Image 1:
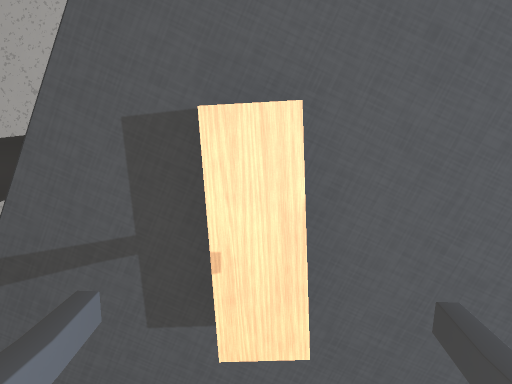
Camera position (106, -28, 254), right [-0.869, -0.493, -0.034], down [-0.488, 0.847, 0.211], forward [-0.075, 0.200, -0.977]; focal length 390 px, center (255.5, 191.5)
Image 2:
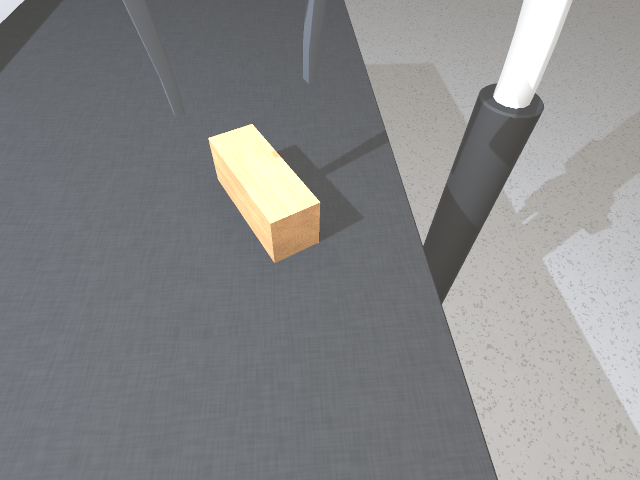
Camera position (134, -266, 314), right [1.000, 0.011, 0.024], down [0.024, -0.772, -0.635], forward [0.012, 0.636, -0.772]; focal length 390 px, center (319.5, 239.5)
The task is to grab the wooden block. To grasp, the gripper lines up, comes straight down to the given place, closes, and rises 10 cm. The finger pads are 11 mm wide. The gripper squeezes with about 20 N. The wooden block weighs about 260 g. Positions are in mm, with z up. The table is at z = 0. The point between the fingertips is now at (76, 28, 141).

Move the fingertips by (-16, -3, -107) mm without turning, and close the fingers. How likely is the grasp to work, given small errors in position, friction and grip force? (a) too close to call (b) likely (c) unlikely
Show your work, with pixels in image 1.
Open fingertips: (203, 225) and (384, 229)
Their height above the table: 34 mm
Way in: clear.
The fingers overlap it by 25 mm from their tips.
Width at the pads: 51 mm
Once gripped, the pads press on it head-on.
Weight: about 260 g
Center of mass: (259, 225), 2 mm horizontally from the middle of where it's gripped
The pads can hold that.
Answer: b

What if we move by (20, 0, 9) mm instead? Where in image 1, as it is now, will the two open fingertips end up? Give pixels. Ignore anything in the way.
(27, 289) and (387, 301)
